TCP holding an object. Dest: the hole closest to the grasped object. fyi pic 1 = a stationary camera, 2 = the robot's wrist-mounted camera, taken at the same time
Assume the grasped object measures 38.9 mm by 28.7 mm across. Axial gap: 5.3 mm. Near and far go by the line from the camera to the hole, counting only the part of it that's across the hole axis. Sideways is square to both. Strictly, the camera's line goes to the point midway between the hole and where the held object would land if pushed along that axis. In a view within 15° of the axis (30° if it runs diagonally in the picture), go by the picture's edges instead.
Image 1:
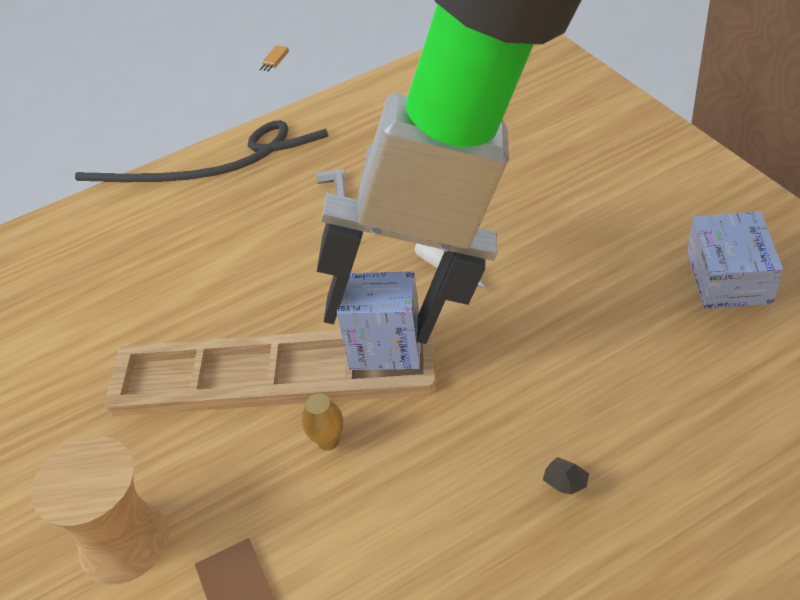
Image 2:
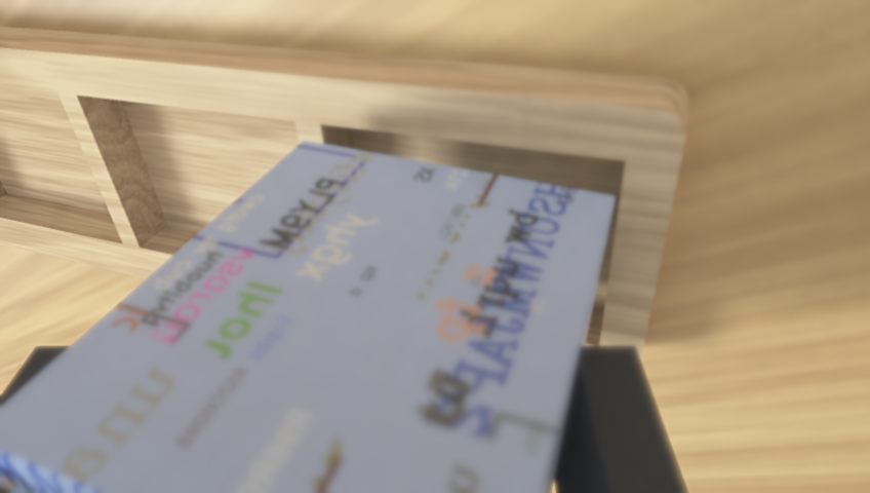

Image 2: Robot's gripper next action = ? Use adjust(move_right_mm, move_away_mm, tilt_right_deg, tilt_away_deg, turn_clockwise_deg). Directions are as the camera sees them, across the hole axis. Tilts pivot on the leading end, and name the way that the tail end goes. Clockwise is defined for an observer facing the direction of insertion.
adjust(0.4, -0.1, -1, 0, -3)

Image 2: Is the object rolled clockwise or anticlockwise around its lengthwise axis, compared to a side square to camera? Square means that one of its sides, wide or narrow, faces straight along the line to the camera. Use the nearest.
anticlockwise
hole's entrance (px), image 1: [387, 355]
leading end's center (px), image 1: [385, 349]
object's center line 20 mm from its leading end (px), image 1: [381, 326]
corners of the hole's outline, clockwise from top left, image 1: [353, 338], [422, 333], [423, 374], [351, 379]
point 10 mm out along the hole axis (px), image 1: [385, 344]
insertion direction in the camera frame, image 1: [0.11, 0.68, 0.73]
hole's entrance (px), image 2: [463, 238]
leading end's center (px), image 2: [447, 259]
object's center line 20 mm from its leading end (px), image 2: [387, 367]
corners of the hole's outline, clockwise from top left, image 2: [320, 124], [625, 160], [599, 346], [350, 292]
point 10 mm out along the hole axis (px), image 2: [438, 282]
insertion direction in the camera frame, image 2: [0.35, -0.57, 0.74]
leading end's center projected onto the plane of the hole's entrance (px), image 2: [460, 237]
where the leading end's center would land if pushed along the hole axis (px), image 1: [386, 355]
